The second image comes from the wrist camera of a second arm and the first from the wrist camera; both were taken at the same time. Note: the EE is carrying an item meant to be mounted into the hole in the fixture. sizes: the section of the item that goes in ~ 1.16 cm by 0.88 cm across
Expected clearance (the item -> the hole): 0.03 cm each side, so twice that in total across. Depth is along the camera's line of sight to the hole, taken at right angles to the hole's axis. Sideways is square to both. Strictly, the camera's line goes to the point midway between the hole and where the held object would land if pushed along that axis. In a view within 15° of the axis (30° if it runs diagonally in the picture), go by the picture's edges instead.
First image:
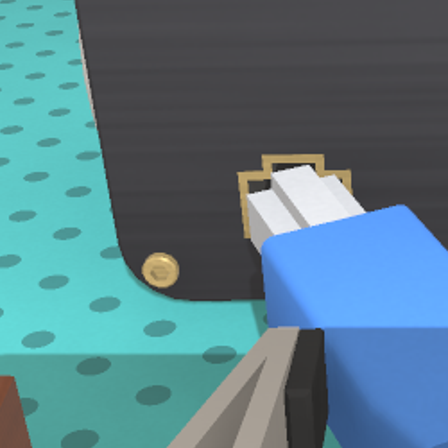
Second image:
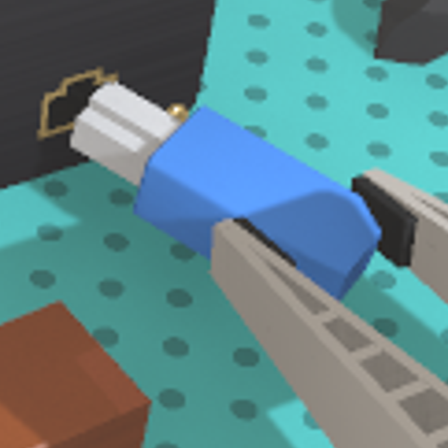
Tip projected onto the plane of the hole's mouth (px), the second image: (78, 98)
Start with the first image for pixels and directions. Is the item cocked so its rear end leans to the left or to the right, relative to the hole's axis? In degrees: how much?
26° right
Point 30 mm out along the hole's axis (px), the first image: (270, 324)
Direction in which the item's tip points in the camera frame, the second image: [-0.81, -0.50, 0.31]
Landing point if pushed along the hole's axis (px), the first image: (295, 193)
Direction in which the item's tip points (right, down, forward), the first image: [-0.43, -0.56, 0.71]
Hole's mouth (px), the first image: (296, 204)
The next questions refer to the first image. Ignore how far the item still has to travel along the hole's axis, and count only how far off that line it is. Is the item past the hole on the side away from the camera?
No
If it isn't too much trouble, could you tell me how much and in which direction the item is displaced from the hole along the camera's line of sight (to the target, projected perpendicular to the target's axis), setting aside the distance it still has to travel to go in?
2 mm toward the camera
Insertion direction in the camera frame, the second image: [-0.50, -0.60, 0.63]
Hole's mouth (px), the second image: (78, 105)
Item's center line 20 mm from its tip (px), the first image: (354, 290)
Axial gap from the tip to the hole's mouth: 4 mm
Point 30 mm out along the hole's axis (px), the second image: (176, 215)
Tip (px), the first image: (292, 206)
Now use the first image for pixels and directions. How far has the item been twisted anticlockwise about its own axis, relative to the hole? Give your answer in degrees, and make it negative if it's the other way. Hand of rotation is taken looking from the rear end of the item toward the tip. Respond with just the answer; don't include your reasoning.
0
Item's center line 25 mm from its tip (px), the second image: (217, 188)
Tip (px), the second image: (91, 112)
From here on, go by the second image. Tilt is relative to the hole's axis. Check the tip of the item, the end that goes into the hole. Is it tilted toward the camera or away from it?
Toward the camera
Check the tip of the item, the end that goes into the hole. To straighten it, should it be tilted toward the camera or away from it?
Away from it
